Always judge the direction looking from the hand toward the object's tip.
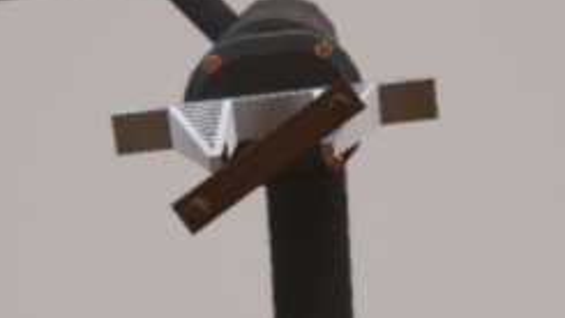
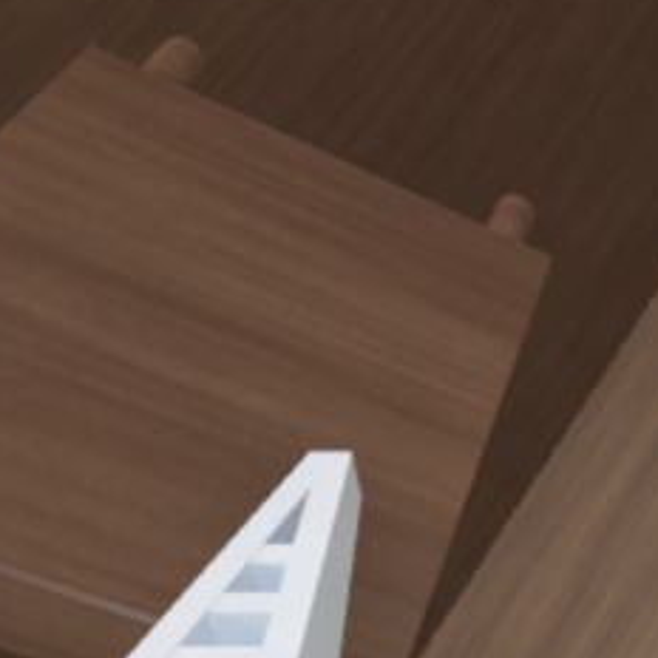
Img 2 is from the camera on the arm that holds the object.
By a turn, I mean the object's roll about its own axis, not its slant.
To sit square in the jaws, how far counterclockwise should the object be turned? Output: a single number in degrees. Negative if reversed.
30
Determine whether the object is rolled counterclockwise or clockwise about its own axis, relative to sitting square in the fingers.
clockwise
